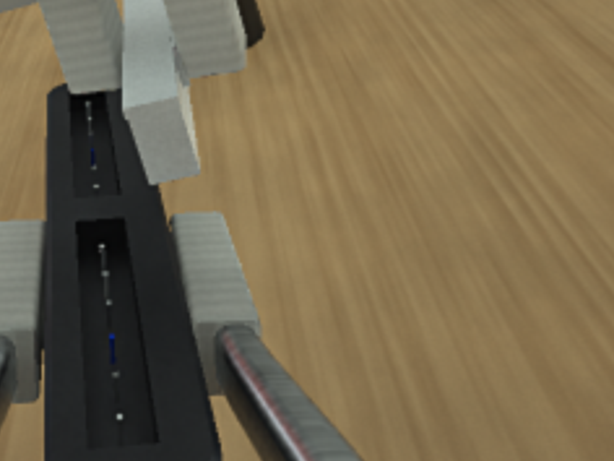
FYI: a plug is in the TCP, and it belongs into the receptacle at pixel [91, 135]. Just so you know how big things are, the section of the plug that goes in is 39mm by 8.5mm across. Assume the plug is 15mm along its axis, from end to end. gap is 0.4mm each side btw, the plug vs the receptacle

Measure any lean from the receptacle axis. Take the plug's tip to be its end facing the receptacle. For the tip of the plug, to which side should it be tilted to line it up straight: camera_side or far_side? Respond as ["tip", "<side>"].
["tip", "camera_side"]
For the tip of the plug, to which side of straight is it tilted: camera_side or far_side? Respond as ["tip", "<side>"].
["tip", "far_side"]
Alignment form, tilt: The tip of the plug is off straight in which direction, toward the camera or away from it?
The tip is off straight by 2.1° away from the camera.
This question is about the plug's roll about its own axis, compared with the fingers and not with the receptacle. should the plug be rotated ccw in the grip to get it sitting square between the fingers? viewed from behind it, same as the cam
no
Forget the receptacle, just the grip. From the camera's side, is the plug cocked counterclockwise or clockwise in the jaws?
counterclockwise
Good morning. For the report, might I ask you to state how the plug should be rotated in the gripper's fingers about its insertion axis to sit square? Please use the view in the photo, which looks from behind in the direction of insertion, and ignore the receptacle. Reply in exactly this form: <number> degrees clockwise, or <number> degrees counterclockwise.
9.1 degrees clockwise
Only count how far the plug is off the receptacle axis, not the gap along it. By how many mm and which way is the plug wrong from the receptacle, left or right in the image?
16.1 mm right
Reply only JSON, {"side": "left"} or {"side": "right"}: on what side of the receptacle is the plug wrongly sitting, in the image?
{"side": "right"}
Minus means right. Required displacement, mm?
16.1 mm
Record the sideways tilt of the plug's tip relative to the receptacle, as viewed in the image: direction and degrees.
Right, 14.7°
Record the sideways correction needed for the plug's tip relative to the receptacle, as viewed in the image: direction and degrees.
Left, 14.7°
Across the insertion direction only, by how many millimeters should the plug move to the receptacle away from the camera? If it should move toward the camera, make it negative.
+19.6 mm
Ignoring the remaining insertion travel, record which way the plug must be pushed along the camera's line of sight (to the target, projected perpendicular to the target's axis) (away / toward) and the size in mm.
Away, 19.6 mm
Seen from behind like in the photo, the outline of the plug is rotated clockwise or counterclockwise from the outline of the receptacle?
clockwise
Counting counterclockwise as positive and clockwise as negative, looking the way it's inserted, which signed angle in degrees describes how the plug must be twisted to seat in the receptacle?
7.3°
